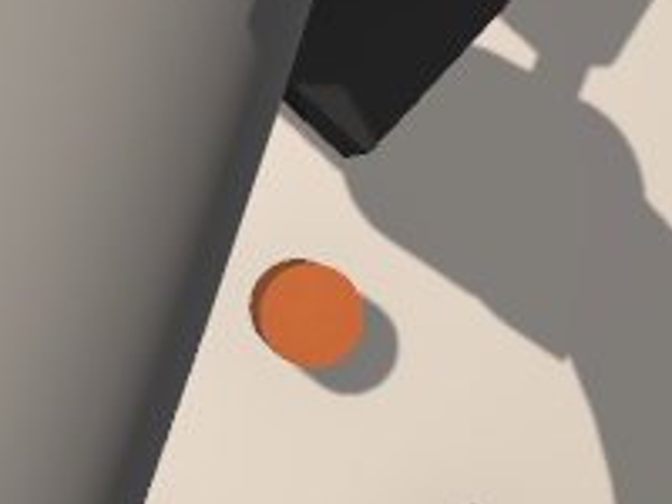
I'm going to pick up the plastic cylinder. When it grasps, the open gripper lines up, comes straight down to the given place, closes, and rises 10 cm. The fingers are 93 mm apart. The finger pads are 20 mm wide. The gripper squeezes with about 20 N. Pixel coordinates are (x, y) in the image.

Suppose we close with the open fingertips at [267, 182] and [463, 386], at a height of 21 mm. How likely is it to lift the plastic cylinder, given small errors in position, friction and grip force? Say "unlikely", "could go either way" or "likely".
could go either way
